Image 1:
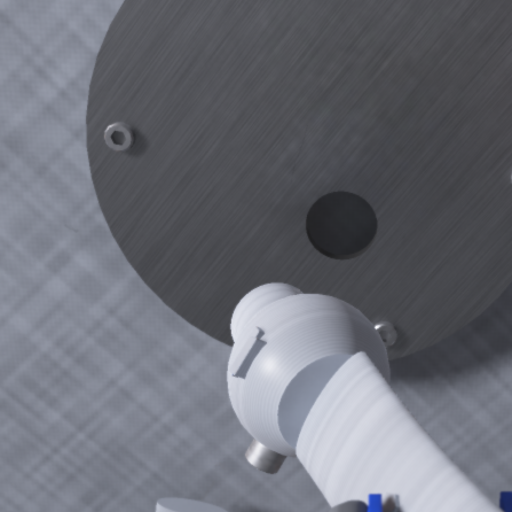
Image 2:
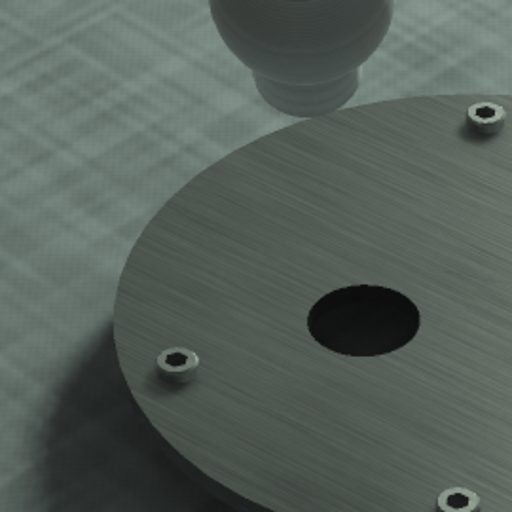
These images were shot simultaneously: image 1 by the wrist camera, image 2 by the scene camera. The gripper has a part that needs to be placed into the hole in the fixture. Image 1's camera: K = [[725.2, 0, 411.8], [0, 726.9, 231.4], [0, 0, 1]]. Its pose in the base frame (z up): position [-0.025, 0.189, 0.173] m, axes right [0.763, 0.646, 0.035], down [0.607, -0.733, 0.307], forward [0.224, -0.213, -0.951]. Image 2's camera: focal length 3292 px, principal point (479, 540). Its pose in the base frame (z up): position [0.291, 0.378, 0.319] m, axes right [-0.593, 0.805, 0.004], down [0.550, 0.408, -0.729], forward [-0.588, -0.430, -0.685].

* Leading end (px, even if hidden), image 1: (271, 320)
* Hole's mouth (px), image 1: (341, 226)
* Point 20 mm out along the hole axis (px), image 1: (336, 255)
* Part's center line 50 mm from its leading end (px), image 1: (380, 473)
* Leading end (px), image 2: (307, 72)
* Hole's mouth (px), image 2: (363, 320)
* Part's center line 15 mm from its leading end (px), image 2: (304, 16)
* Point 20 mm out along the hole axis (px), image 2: (360, 211)
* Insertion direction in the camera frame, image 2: [0.00, 0.73, 0.68]
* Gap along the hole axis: 36.4 mm
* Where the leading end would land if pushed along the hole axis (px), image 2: (315, 274)
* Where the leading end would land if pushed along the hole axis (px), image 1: (294, 254)
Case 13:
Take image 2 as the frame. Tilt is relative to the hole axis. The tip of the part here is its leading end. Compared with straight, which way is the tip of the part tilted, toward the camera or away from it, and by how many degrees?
Away from the camera, 24.4°
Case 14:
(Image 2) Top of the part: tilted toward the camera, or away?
Toward
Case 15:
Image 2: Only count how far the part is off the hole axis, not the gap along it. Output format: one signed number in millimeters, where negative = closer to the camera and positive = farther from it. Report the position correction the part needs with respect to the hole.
-11.1
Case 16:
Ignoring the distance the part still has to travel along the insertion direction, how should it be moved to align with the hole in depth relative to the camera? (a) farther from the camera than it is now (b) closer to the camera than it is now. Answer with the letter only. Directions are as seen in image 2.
b
